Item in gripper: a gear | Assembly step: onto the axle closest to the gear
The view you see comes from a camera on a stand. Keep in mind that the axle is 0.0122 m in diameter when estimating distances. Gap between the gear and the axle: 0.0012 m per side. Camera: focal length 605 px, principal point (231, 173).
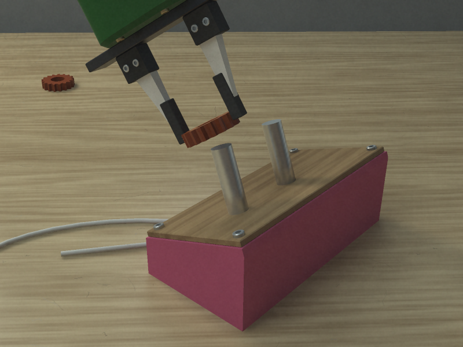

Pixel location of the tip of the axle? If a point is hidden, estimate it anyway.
(221, 146)
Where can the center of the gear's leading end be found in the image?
(213, 135)
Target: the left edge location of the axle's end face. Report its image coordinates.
(210, 149)
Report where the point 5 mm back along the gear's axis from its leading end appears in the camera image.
(209, 127)
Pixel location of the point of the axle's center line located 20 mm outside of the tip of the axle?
(211, 112)
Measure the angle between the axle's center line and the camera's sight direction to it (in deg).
78°
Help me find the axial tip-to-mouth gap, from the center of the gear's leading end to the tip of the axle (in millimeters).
6 mm
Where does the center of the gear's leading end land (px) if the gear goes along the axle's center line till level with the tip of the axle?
(216, 144)
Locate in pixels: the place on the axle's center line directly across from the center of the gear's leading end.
(218, 137)
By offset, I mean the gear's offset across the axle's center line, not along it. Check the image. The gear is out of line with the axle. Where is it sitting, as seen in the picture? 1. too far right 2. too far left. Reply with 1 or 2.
2
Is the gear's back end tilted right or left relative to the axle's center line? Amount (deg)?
left, 11°
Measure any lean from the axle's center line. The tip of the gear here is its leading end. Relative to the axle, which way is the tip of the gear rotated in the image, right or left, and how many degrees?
Right, 11 degrees
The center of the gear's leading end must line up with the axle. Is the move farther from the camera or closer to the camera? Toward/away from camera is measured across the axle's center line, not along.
closer
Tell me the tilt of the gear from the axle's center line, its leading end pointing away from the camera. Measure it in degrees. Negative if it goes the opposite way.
-7
